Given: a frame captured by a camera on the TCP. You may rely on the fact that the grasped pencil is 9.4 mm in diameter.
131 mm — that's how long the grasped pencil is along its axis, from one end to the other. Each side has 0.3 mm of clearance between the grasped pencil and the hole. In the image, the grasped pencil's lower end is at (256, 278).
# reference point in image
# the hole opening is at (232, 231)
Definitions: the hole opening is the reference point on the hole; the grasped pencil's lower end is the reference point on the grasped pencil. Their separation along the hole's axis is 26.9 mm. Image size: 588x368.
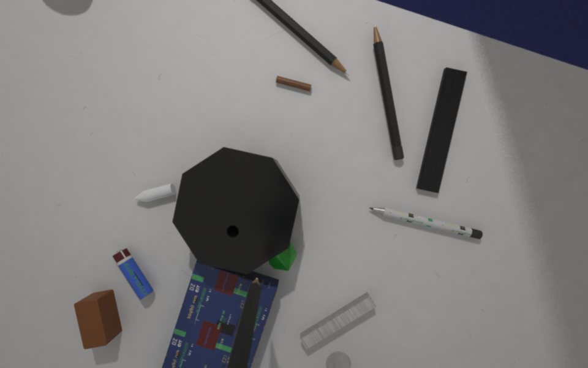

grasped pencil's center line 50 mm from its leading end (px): (250, 308)
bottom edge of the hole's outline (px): (232, 237)
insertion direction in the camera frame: [0.02, -0.04, 1.00]
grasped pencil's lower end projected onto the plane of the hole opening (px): (261, 267)
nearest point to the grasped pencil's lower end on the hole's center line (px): (225, 238)
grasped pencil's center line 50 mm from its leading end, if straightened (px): (245, 307)

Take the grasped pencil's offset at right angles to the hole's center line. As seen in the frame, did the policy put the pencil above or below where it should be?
Below

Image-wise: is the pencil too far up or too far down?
Too far down

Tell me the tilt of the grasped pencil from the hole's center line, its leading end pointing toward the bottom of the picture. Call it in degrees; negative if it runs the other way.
-1

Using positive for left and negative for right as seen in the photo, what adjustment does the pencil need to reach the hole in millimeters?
+23.6 mm

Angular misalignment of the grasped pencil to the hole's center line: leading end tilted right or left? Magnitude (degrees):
left, 3 degrees
